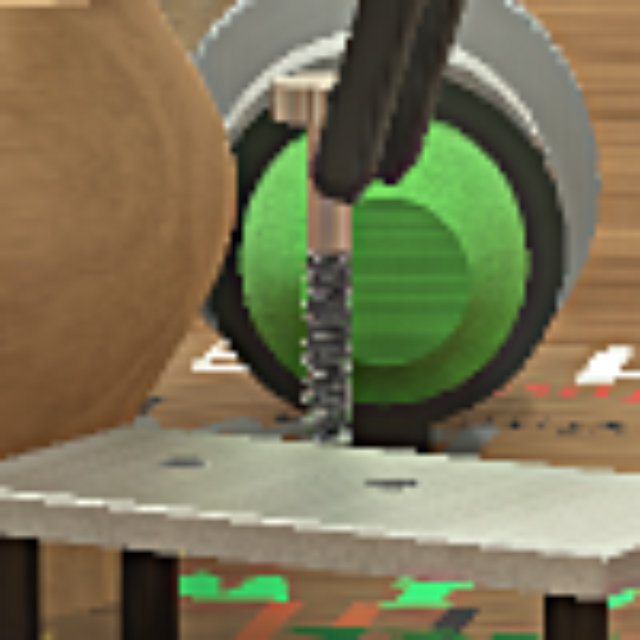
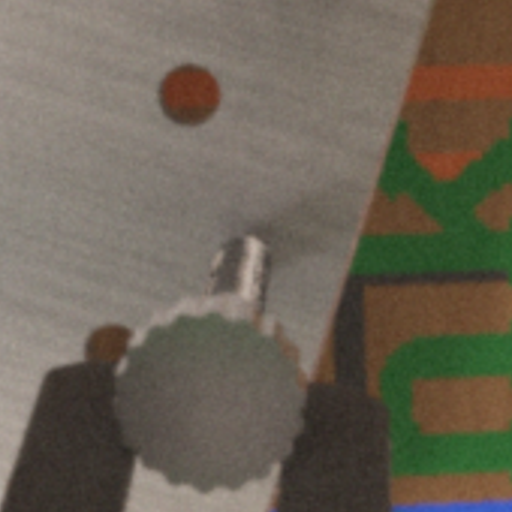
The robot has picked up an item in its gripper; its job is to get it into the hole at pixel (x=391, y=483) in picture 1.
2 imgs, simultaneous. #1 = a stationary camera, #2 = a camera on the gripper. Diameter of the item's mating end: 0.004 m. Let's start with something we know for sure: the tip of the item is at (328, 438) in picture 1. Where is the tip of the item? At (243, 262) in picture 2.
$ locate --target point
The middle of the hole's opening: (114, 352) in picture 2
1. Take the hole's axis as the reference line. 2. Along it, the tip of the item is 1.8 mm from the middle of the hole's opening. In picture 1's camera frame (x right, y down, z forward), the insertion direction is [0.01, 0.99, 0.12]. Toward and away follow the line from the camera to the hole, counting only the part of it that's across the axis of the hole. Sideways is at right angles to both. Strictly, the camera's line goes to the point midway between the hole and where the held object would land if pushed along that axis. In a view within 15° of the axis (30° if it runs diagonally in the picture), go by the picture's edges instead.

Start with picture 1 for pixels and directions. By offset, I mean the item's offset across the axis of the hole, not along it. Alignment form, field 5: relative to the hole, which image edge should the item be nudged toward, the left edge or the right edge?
Right edge
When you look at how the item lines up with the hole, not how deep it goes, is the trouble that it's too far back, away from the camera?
Yes
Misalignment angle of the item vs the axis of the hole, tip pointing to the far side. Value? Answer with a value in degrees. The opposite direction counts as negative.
0
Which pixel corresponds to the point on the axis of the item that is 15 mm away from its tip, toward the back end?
(329, 259)
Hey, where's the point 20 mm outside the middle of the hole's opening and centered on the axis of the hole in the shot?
(391, 240)
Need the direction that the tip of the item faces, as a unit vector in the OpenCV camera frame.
[0.00, 0.99, 0.12]
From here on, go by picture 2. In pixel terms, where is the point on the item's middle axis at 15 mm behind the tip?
(228, 321)
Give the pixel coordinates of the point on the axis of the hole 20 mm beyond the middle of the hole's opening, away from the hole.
(67, 450)
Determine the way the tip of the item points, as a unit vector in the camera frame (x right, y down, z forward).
[-0.04, -0.12, 0.99]
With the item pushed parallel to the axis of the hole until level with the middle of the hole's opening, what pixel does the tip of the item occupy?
(244, 256)
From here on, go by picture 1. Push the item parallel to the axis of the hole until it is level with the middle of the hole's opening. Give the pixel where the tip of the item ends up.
(328, 460)
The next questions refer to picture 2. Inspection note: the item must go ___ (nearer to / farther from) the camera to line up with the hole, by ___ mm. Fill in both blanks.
Farther from, 10.2 mm
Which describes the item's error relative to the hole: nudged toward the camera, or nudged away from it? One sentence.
It's nudged toward the camera.
